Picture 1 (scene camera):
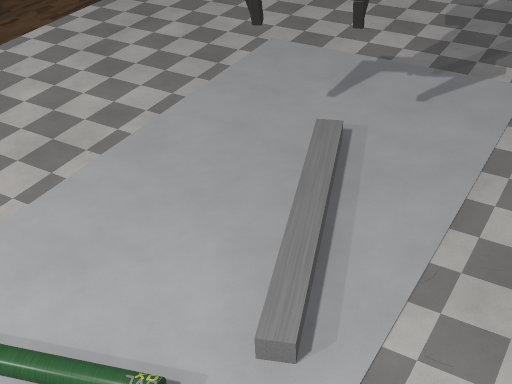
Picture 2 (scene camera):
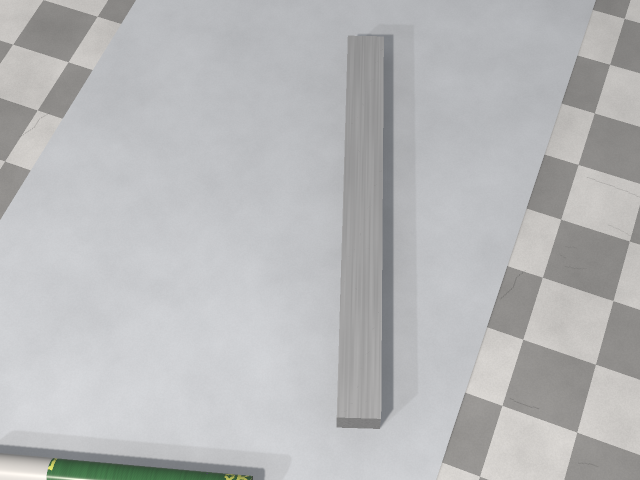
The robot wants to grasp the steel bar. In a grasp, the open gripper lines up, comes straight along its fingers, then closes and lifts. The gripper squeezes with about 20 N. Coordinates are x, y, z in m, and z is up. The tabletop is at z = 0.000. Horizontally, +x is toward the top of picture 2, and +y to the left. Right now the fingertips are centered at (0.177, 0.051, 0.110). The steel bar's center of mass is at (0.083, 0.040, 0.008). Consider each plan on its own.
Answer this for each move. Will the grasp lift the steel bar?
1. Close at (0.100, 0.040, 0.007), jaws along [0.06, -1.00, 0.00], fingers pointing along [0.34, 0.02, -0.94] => Yes.
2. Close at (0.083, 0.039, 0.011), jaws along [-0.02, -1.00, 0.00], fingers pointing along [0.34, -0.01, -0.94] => Yes.
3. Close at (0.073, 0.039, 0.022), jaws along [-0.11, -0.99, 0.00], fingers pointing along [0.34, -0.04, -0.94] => No.
